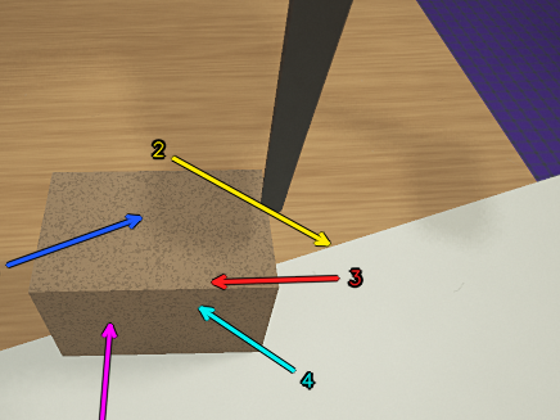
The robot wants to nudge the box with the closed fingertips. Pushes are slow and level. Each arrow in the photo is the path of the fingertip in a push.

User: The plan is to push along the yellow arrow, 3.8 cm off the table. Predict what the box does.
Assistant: It slides, and turns clockwise by about 20° (seen from above).
